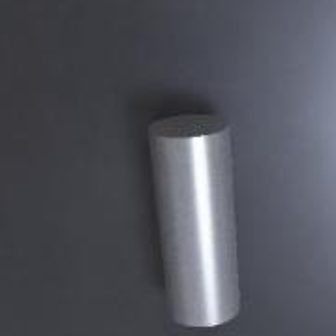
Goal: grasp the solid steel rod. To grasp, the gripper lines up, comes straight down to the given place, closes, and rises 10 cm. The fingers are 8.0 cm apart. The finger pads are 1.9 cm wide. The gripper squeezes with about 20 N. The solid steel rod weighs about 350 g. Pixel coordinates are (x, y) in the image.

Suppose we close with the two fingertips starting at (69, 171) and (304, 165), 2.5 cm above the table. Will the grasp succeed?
No.
